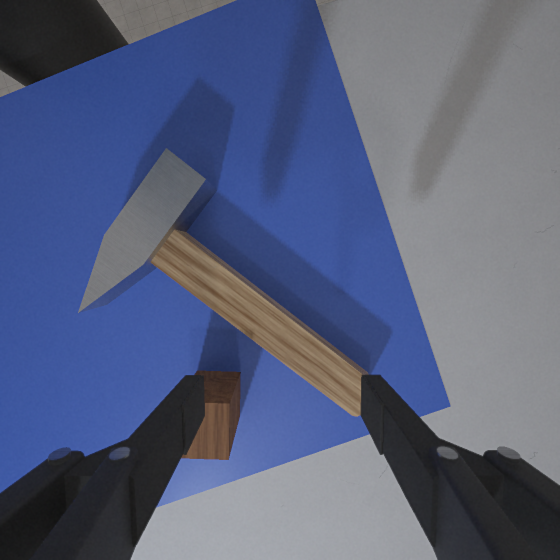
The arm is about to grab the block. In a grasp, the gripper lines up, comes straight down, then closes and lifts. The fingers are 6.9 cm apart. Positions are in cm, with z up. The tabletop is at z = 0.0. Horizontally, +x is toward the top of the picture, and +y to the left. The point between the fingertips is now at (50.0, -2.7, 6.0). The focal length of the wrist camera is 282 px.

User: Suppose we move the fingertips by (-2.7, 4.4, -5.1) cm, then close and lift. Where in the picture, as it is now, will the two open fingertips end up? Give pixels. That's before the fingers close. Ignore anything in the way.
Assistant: (157, 396) and (266, 396)

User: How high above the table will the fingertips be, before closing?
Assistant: 0.9 cm

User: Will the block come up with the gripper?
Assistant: Yes

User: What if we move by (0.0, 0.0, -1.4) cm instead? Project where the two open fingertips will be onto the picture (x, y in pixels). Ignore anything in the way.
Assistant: (212, 381) and (352, 380)

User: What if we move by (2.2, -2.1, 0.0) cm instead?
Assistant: (251, 348) and (410, 347)
